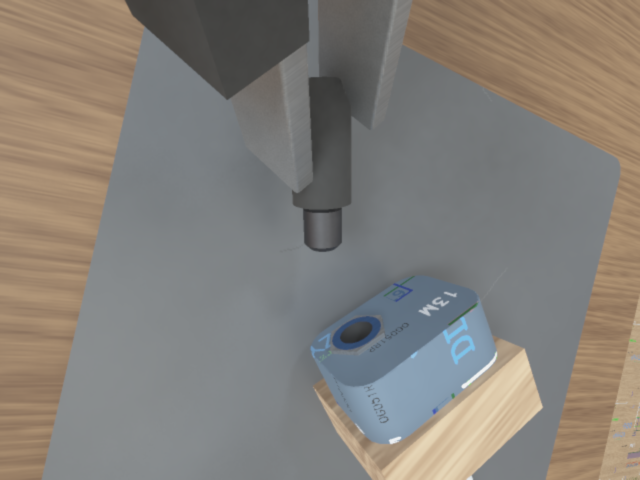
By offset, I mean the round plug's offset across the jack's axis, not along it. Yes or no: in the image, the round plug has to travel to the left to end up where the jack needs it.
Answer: Yes
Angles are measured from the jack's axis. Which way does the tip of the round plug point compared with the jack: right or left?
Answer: Left
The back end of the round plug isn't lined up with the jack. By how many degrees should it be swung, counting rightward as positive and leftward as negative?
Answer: -22°
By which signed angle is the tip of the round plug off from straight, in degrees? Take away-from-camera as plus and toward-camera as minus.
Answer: +4°
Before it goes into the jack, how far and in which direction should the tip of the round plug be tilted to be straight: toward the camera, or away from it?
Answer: 4° toward the camera
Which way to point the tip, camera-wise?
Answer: Toward the camera.
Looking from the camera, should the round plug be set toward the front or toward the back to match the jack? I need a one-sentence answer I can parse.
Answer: It should be set toward the back.
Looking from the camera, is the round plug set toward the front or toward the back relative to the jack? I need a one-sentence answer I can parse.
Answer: It is set toward the front.
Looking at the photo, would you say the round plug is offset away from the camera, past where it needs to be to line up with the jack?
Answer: No
